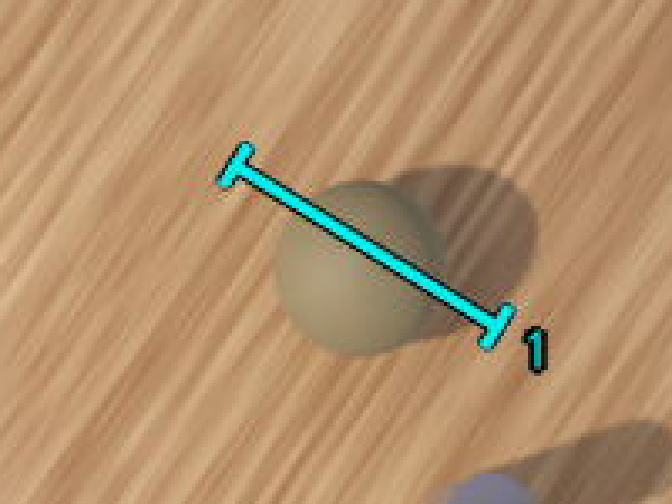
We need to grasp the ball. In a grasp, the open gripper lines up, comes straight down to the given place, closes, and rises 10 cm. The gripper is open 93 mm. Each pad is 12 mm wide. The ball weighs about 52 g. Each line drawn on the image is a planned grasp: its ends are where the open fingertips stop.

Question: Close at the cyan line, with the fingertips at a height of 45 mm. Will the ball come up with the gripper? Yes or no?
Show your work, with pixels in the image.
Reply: Open fingertips: [235, 165] and [497, 326]
Way in: clear.
The fingers overlap it by 10 mm from their tips.
They meet a corner or a slope.
That's too steep for friction to hold.
Answer: No
